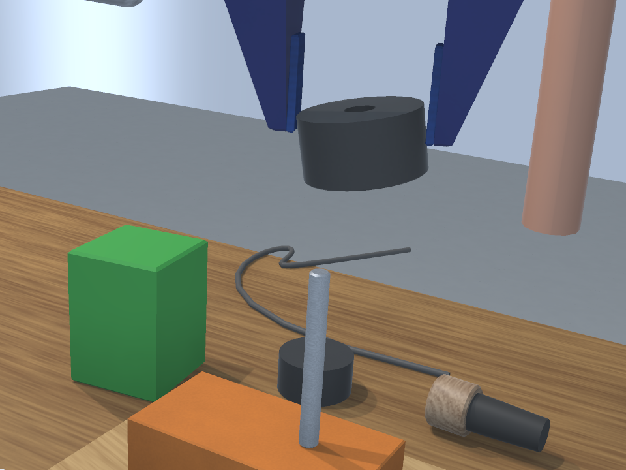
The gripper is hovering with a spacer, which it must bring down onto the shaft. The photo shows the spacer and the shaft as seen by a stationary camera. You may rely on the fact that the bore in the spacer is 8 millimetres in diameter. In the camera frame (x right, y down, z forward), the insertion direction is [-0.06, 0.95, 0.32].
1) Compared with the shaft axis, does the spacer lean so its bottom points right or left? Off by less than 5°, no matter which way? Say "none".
right
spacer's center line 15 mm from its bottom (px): (360, 115)
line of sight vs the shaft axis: 69.2°
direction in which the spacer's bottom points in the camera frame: [0.11, 0.94, 0.31]
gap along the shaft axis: 40 mm

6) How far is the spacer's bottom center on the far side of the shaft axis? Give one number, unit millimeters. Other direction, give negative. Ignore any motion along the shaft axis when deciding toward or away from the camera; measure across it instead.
-34
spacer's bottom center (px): (365, 173)
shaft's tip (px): (320, 271)
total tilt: 9.8°
